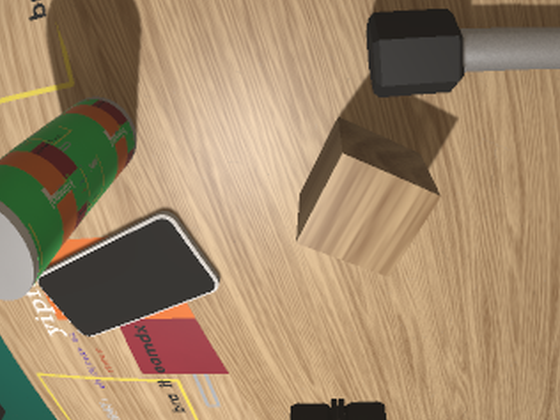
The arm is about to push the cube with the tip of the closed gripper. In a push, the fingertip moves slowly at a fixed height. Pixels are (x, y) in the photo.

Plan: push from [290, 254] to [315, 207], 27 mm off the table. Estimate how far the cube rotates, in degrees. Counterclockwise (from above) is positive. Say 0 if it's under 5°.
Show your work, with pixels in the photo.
In the photo, it goes mostly up.
The center of mass is at [363, 194].
The push's line passes left of the center of mass.
Pushing up, left of the center of mass, turns it clockwise.
Answer: -17
